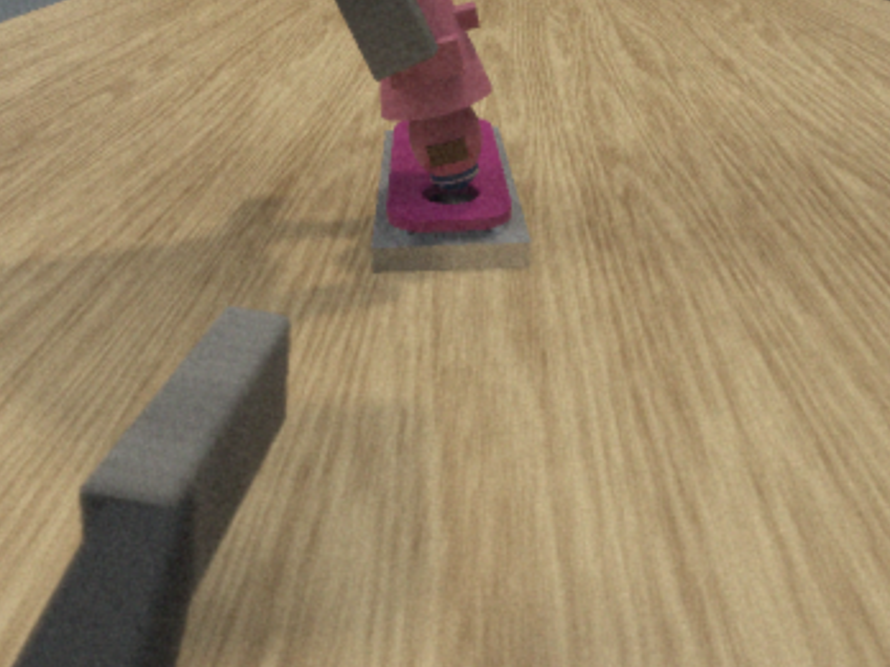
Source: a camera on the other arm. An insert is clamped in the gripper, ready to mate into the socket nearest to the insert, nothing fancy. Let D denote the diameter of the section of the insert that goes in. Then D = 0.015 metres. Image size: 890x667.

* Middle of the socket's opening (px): (451, 192)
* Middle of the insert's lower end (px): (458, 186)
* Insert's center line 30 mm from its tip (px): (434, 93)
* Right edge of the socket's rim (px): (479, 191)
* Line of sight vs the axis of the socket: 67°
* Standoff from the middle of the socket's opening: 1.6 mm
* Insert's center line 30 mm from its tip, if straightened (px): (456, 91)
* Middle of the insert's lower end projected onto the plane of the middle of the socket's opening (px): (458, 191)

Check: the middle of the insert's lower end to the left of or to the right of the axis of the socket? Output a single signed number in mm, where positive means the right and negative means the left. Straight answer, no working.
2.1

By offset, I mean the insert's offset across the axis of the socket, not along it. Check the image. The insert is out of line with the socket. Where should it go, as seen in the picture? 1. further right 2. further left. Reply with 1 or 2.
2

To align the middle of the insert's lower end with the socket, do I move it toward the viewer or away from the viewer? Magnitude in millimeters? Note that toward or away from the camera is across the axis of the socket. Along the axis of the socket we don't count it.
Toward, 0.9 mm

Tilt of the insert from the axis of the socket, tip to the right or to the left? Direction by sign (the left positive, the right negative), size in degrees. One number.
-12

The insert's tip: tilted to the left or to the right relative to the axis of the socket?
Right
